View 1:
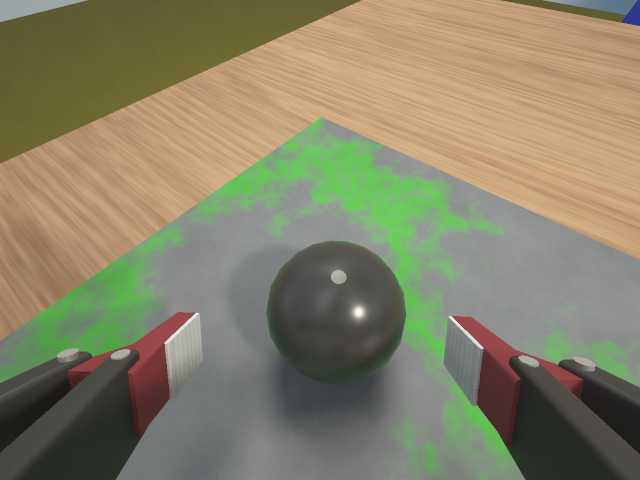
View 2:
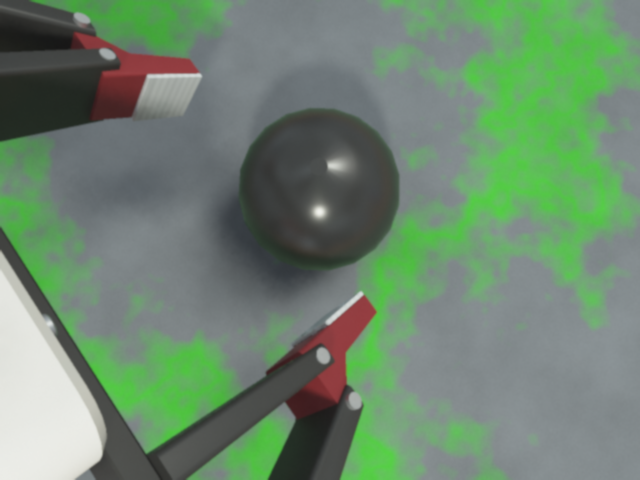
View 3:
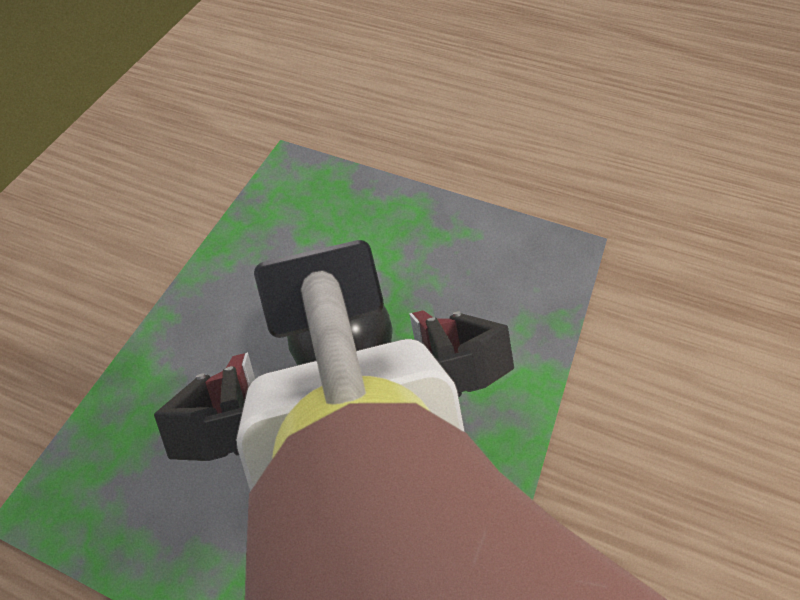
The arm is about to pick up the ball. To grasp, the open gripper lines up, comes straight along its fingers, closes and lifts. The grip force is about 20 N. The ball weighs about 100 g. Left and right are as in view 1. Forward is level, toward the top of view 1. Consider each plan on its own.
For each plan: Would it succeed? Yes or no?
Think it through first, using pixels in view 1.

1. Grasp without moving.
Open fingertips: [201, 336] and [445, 340]
Their height above the table: 55 mm
Way in: clear.
The fingers overlap it by 5 mm from their tips.
They meet a corner or a slope.
That's too steep for friction to hold.
Answer: No

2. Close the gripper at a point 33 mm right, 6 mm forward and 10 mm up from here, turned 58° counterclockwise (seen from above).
Open fingertips: [341, 451] and [447, 231]
Their height above the table: 65 mm
Way in: clear.
Between the pads: nothing. They close 8 mm short of it.
Answer: No

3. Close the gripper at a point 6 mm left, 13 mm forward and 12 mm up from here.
Open fingertips: [183, 296] and [432, 299]
Their height above the table: 67 mm
Way in: clear.
The fingers overlap it by 5 mm from their tips.
They meet a corner or a slope.
That's too steep for friction to hold.
Answer: No

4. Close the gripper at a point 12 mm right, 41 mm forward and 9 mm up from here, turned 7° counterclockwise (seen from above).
Open fingertips: [239, 252] and [451, 234]
Their height above the table: 64 mm
Way in: clear.
The fingers overlap it by 18 mm from their tips.
They meet a corner or a slope.
That's too steep for friction to hold.
Answer: No

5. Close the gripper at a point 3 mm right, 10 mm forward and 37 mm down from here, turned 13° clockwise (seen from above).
Open fingertips: [242, 316] and [422, 361]
Their height above the table: 18 mm
Way in: clear.
The fingers overlap it by 37 mm from their tips.
Width at the pads: 66 mm
Once gripped, the pads press on it about 15° from head-on.
Weight: about 100 g
Center of mass: [335, 308]
The pads can hold that.
Answer: Yes

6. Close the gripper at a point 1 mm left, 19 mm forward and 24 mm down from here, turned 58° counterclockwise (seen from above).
Open fingertips: [257, 407] and [365, 246]
Their height above the table: 31 mm
Way in: clear.
The fingers overlap it by 41 mm from their tips.
Width at the pads: 69 mm
Once gripped, the pads press on it head-on.
Weight: about 100 g
Center of mass: [335, 308]
The pads can hold that.
Answer: Yes

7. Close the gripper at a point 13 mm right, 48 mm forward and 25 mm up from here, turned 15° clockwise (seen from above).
Open fingertips: [246, 187] and [471, 234]
Their height above the table: 80 mm
Way in: clear.
Between the pads: nothing. They close 9 mm to the side of it.
Answer: No

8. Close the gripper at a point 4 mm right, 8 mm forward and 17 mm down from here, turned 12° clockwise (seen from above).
Open fingertips: [233, 309] and [438, 357]
Their height above the table: 38 mm
Way in: clear.
The fingers overlap it by 23 mm from their tips.
Width at the pads: 64 mm
Once gripped, the pads press on it about 15° from head-on.
Weight: about 100 g
Center of mass: [335, 308]
The pads can hold that.
Answer: Yes
